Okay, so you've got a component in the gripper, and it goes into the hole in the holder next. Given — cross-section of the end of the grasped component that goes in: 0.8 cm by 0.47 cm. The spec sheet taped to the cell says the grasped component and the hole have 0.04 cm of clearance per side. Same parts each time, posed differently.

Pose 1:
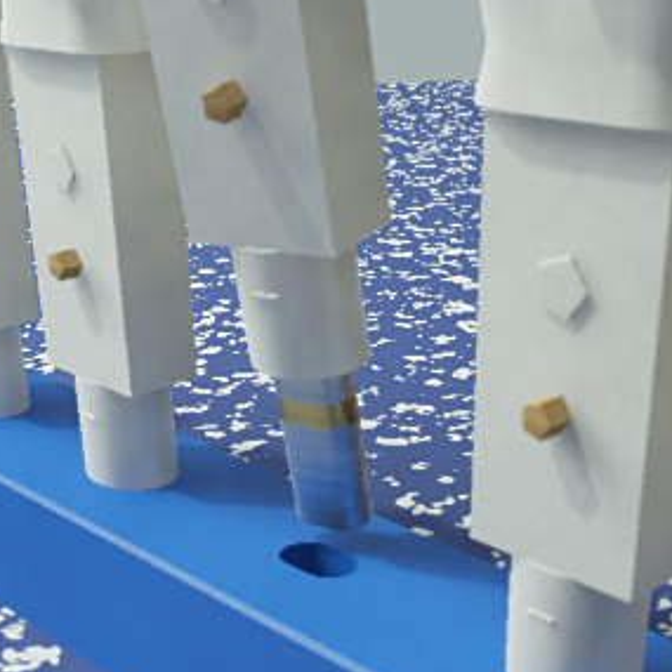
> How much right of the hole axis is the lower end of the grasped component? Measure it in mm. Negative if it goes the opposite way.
+1.8
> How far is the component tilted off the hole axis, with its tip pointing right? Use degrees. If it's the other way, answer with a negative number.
+7
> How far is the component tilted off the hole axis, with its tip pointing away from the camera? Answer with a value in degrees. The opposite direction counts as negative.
+5
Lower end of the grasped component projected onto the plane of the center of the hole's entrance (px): x=336, y=541

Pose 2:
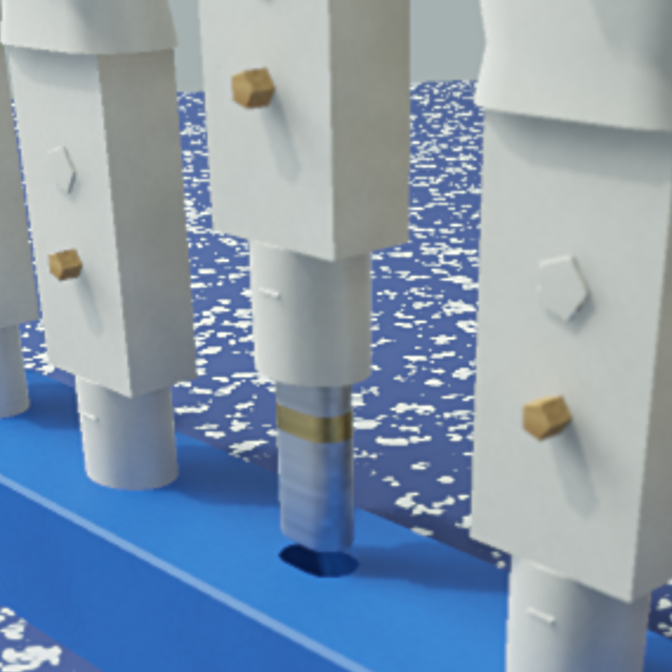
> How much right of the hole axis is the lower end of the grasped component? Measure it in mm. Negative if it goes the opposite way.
0.0
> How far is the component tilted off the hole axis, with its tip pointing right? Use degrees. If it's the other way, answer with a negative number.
0
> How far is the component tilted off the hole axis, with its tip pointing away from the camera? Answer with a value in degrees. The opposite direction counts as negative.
0
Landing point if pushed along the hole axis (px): x=318, y=559

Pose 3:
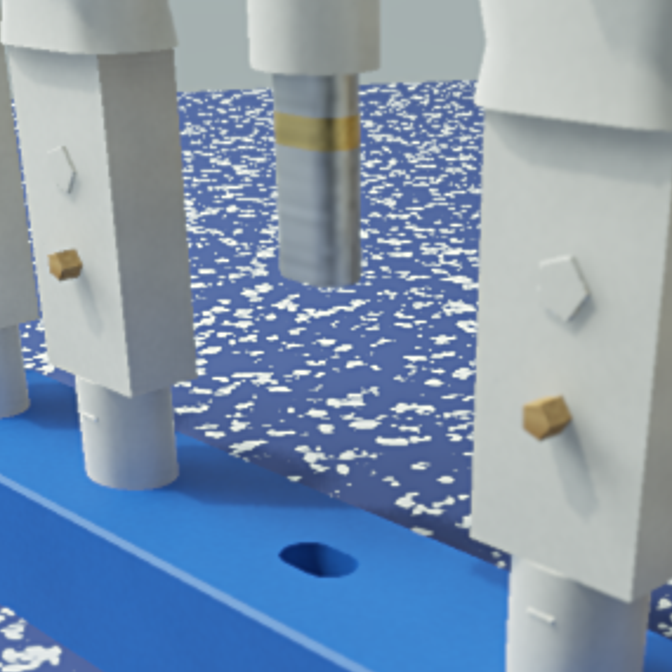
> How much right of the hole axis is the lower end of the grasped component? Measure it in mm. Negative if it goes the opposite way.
+0.9
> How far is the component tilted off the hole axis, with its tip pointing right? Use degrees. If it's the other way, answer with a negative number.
0
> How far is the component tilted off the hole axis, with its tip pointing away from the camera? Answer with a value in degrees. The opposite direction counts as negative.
0
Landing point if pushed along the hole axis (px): x=327, y=566

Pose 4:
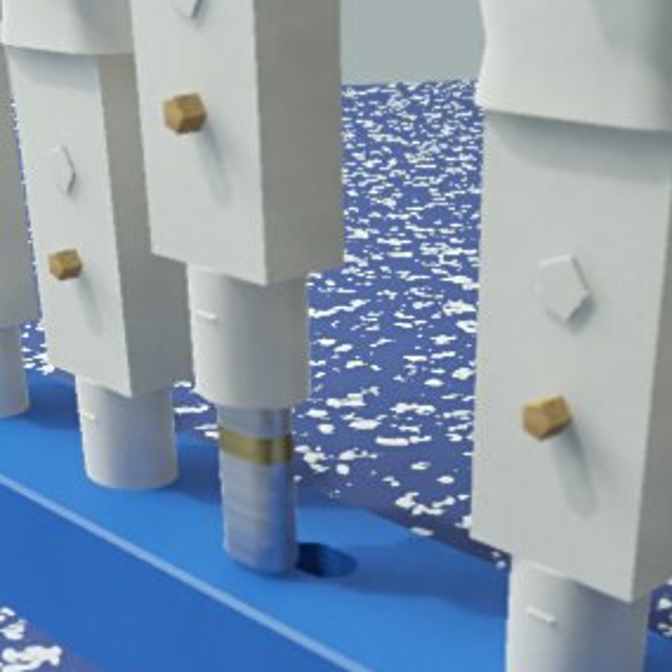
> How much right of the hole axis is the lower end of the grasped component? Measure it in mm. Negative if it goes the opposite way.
-5.3
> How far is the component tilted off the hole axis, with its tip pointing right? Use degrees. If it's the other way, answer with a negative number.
0
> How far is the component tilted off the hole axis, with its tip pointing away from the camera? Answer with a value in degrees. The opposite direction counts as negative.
0
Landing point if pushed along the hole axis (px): x=262, y=563

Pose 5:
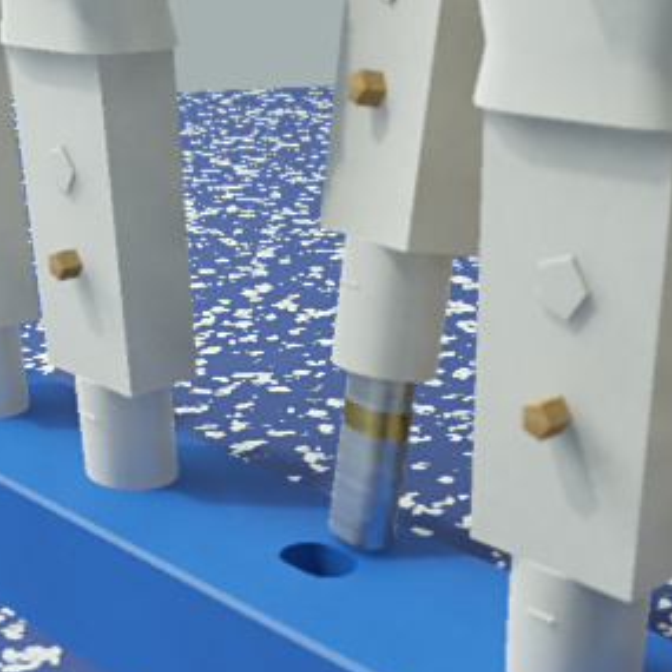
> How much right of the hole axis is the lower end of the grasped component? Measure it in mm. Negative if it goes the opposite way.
+4.1
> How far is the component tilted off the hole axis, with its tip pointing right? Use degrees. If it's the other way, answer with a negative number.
-8
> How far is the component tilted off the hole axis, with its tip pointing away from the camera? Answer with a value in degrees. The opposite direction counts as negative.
-8
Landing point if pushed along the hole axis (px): x=360, y=543

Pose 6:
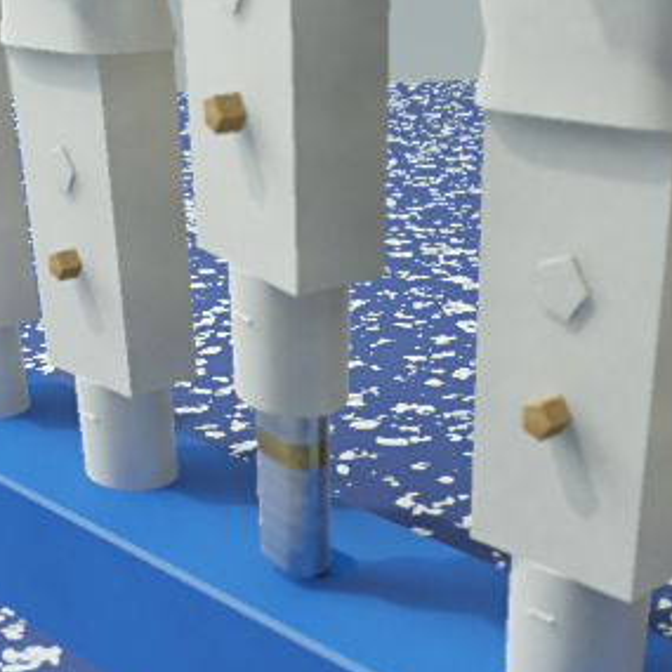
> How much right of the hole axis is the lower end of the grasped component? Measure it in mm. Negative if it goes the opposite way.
-2.1
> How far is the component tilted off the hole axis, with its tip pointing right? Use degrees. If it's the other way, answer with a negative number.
-1
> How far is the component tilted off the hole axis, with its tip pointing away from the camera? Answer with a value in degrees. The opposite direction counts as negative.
+4
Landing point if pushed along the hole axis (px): x=296, y=571

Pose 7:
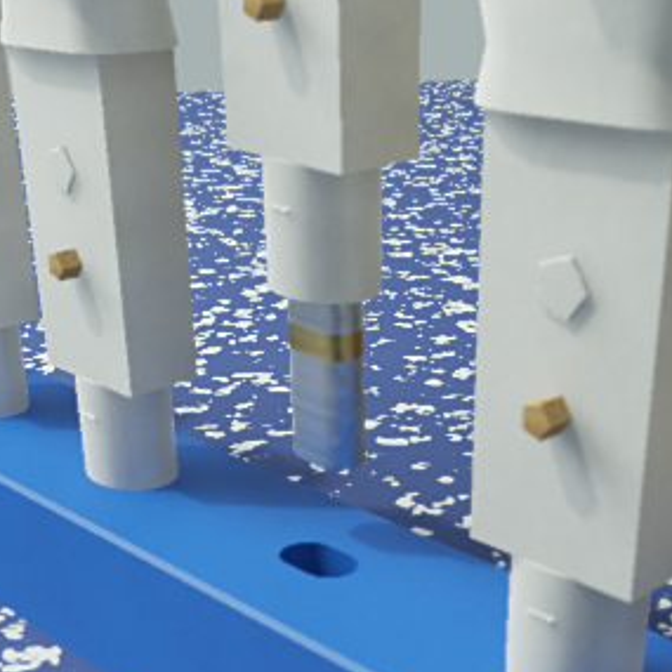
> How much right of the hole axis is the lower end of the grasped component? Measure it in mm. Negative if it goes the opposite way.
+1.3
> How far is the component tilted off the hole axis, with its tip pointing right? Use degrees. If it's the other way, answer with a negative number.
0
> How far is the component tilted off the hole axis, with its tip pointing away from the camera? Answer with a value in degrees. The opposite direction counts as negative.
+2
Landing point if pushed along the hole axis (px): x=331, y=535

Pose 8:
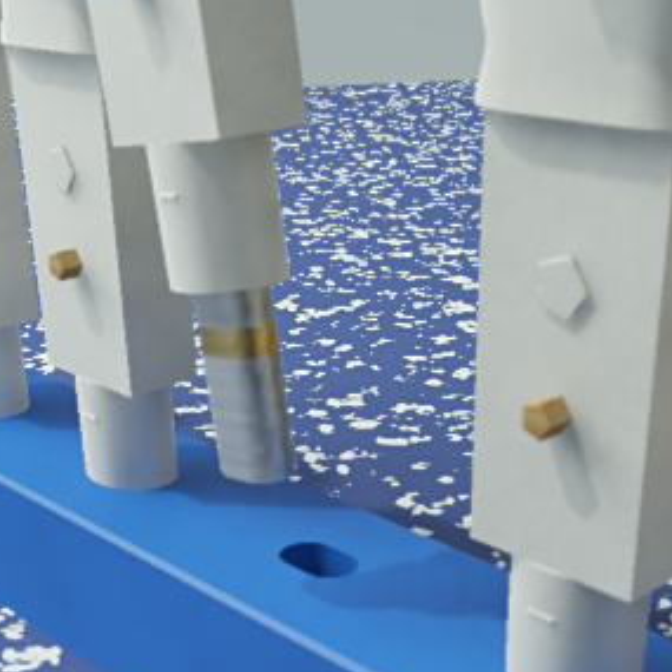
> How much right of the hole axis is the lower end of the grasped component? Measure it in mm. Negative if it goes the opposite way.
-5.1
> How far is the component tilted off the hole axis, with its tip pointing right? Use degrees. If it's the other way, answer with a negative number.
+6
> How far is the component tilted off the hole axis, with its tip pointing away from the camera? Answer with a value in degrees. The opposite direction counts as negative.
-7
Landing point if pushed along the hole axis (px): x=265, y=587
